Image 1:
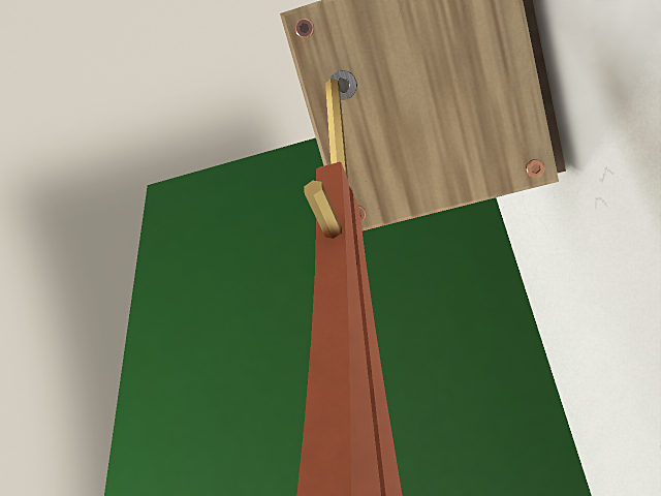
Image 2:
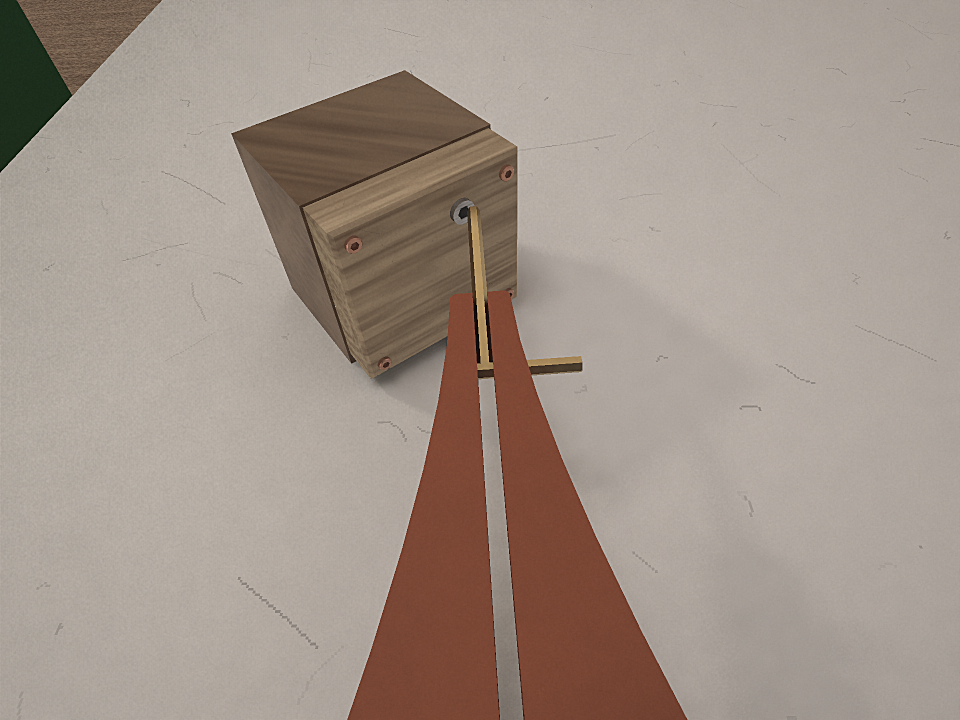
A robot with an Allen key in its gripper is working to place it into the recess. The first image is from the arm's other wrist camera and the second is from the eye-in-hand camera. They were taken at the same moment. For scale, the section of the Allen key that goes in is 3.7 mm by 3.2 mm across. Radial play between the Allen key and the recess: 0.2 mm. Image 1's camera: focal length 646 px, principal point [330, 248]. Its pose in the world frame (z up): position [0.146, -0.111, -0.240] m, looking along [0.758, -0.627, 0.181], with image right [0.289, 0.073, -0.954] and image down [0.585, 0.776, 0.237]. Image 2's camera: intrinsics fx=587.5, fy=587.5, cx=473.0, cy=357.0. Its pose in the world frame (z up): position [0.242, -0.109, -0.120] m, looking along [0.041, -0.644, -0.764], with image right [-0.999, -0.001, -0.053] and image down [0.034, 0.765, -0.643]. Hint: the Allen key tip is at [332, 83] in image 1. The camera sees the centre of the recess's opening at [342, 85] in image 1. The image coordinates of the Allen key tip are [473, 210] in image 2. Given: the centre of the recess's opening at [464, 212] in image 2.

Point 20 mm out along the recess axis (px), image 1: [334, 89]
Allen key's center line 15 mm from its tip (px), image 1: [335, 120]
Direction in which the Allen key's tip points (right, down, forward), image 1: [-0.04, -0.75, 0.66]
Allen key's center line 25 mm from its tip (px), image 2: [477, 268]
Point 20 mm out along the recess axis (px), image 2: [507, 247]
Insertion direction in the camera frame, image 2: [-0.59, -0.60, 0.54]
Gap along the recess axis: 3 mm
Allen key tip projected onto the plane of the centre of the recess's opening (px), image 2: [467, 205]
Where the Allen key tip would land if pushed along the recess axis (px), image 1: [333, 83]
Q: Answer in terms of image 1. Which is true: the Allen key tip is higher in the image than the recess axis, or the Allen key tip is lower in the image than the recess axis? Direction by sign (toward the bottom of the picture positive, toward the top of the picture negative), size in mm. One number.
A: -1
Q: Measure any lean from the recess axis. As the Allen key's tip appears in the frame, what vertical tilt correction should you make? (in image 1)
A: Tip tilted down
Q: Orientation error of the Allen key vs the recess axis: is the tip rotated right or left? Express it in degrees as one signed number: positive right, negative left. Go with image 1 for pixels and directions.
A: -8
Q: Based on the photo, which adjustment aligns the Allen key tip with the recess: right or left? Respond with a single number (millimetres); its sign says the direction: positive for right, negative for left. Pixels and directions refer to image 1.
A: 2
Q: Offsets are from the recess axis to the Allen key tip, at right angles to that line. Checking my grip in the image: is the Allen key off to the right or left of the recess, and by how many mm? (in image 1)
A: Left, 2 mm
